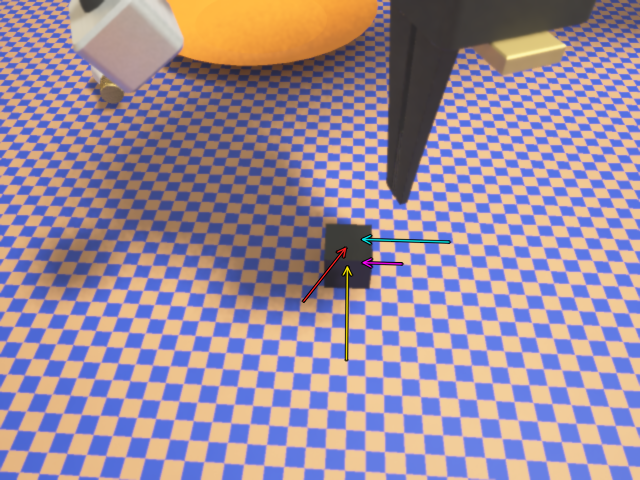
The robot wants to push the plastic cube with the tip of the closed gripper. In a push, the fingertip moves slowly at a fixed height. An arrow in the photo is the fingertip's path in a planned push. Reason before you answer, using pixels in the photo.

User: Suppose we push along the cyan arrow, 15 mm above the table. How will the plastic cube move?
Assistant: Center of mass: [347, 256]
Path: [449, 242] to [362, 239]
Looking along the push, its line passes 11 mm right of the center of mass.
Pushing on the right turns it counterclockwise.
Answer: It slides, and turns counterclockwise by about 15° (seen from above).
